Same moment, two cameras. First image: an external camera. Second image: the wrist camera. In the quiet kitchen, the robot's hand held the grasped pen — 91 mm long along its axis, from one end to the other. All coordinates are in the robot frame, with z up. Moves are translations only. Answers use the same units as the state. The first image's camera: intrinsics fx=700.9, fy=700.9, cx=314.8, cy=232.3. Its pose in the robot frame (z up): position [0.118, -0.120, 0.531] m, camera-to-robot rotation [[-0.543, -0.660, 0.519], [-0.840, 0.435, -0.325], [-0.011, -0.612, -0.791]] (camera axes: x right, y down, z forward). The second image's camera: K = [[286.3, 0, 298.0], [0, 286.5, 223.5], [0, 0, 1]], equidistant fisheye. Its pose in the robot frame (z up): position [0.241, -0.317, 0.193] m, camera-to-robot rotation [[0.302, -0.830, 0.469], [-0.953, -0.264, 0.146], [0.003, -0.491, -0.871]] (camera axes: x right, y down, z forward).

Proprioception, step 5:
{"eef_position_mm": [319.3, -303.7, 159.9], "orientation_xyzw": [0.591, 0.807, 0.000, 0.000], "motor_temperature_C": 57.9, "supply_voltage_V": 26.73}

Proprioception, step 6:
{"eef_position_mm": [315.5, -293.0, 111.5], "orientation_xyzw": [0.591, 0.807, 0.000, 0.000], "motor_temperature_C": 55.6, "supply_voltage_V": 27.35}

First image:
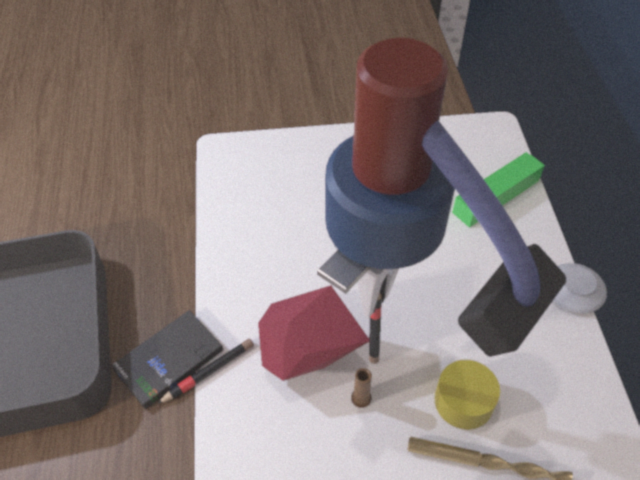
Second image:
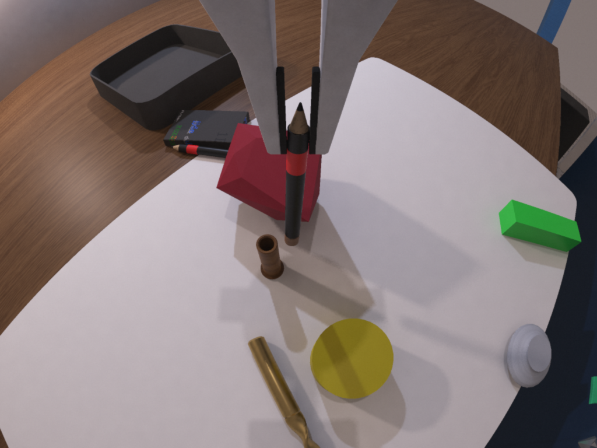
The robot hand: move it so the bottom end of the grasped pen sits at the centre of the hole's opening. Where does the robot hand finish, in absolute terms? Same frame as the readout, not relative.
[310.1, -279.3, 109.7]
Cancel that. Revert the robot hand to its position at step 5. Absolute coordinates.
[319.3, -303.7, 159.9]
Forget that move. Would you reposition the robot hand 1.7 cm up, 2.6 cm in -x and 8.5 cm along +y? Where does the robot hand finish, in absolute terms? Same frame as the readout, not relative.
[289.5, -208.0, 128.5]
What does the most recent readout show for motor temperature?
55.6 C
